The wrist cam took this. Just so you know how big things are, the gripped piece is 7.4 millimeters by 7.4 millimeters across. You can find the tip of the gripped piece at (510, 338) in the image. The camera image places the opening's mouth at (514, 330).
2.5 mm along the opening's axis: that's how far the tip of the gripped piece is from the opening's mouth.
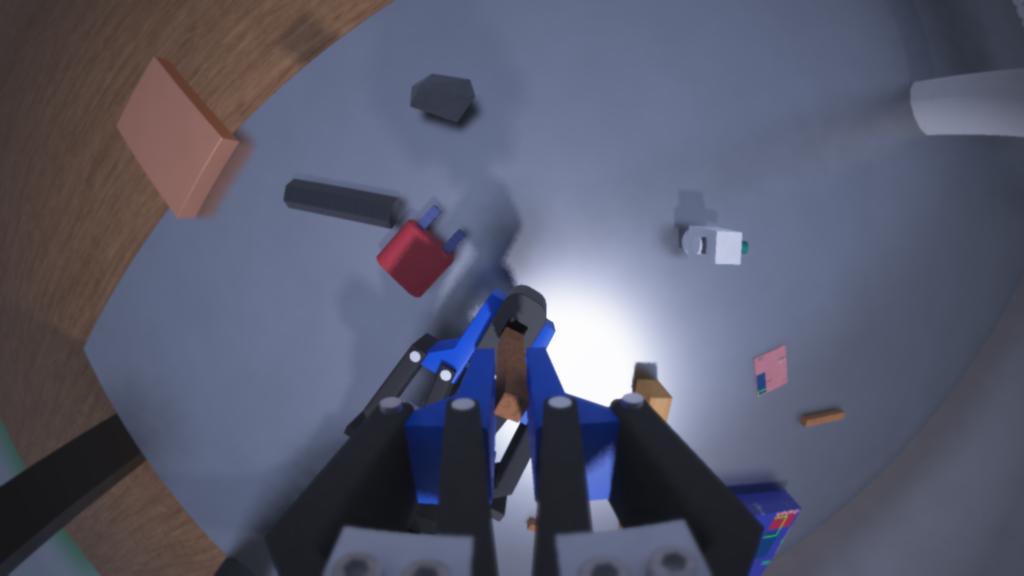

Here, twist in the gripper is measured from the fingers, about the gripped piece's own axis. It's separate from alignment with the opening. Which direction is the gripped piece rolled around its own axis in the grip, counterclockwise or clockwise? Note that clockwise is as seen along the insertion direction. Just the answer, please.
Clockwise
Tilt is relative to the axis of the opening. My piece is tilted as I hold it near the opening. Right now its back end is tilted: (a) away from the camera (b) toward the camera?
a
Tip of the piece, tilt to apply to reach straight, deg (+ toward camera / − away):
-3°
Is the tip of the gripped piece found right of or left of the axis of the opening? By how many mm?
Left, 0.4 mm
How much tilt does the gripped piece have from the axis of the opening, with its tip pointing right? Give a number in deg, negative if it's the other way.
-7
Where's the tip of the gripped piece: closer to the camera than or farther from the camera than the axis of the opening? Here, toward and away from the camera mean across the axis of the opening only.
Farther
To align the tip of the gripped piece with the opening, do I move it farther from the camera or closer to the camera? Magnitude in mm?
Closer, 2.8 mm
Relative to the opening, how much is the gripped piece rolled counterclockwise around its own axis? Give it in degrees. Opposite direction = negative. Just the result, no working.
4
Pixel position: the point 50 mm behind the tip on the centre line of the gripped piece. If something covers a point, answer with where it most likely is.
(511, 401)
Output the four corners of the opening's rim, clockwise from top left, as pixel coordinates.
(510, 316), (528, 327), (517, 345), (499, 334)
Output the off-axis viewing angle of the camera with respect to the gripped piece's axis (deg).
20 degrees
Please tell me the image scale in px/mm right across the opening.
2.5
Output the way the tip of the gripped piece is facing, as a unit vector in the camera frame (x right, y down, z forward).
[-0.01, -0.22, 0.97]
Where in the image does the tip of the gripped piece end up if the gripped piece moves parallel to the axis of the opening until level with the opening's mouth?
(511, 337)
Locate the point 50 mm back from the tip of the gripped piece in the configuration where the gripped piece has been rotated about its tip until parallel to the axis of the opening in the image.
(494, 386)
